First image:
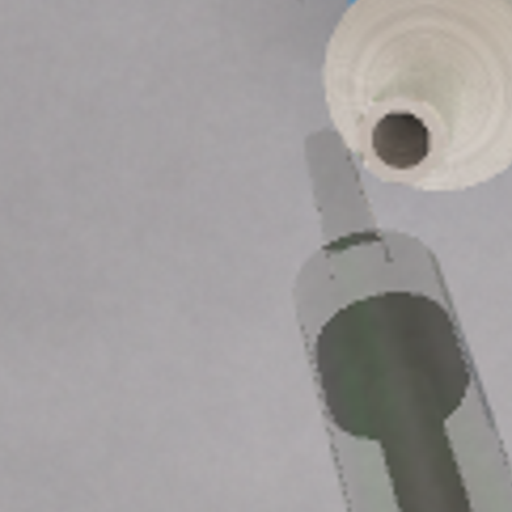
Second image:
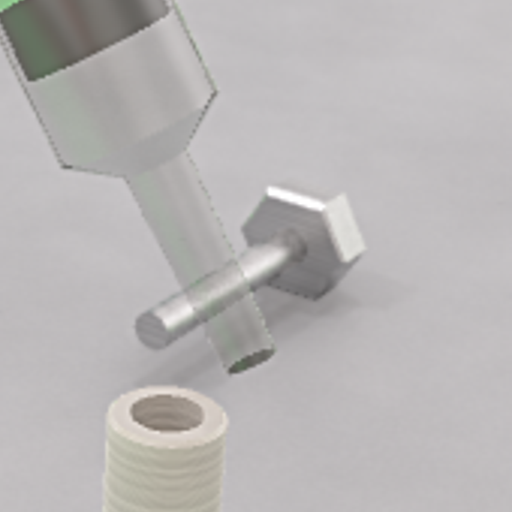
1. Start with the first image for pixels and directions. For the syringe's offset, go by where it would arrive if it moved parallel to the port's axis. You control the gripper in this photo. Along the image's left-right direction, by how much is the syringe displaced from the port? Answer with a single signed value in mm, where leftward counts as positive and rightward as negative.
+7.4 mm
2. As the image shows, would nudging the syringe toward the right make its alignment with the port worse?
No
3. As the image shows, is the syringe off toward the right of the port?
No
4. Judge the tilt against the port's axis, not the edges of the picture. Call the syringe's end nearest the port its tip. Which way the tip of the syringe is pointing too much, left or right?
It points too much to the left.
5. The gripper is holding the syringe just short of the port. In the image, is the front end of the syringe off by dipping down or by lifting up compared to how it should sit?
up
